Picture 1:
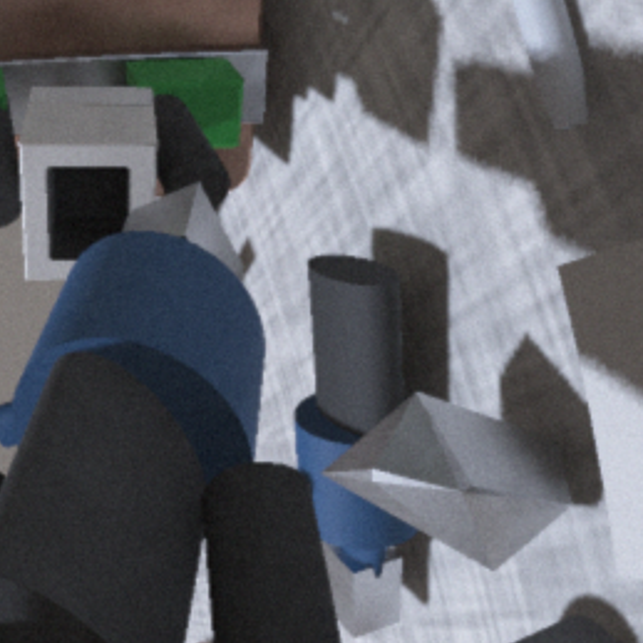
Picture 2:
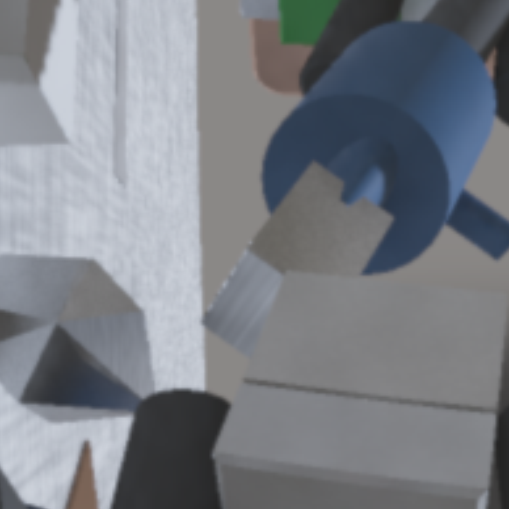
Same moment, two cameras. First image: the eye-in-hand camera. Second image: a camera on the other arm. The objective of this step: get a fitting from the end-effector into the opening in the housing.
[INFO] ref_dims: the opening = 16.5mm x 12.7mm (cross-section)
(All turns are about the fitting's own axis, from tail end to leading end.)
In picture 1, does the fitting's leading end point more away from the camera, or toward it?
away
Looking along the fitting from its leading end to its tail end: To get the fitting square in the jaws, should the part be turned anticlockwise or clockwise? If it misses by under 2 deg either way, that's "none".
anticlockwise
